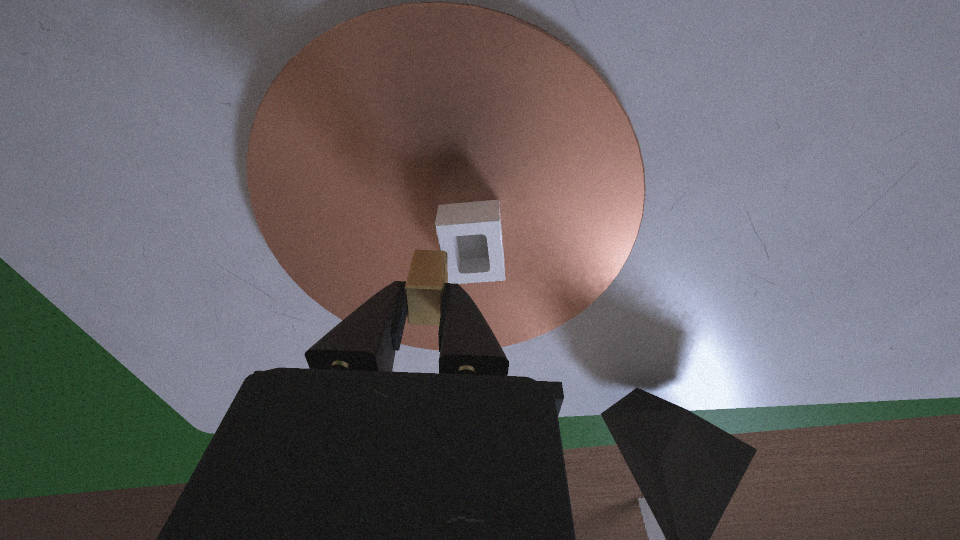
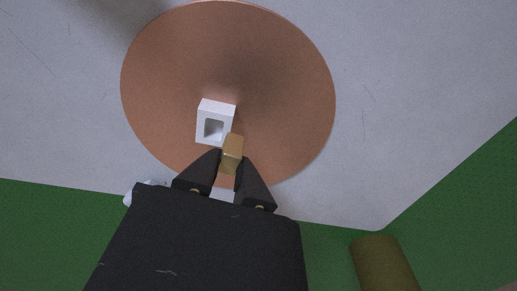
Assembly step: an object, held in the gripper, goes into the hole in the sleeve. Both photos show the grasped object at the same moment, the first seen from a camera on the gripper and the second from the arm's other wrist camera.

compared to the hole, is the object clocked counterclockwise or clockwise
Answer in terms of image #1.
clockwise
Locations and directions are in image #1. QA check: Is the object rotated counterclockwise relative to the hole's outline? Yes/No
No
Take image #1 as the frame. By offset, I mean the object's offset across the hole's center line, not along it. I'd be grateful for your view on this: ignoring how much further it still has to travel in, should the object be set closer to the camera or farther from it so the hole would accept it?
closer
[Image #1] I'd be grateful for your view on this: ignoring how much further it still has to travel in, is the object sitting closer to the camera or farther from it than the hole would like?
farther
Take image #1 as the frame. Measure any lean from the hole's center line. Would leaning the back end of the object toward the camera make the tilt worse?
Yes
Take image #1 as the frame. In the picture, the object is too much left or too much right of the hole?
Too much left
